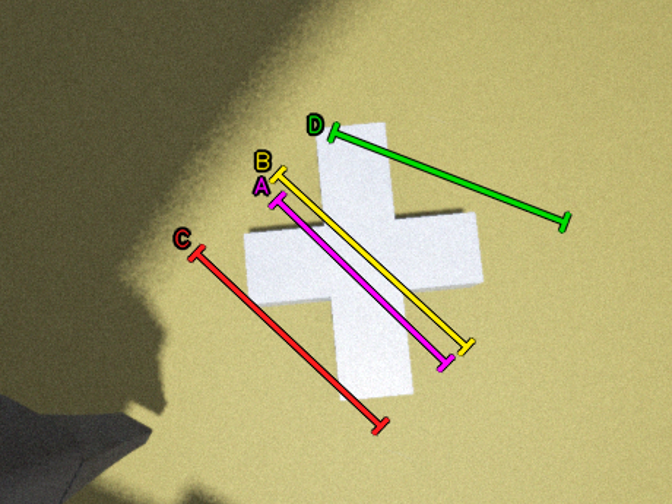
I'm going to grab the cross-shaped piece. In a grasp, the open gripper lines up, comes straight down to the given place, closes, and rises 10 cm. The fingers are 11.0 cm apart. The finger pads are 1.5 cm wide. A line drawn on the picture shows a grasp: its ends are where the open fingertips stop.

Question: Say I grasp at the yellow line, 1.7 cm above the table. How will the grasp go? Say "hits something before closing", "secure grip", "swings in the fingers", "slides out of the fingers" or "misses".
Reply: secure grip
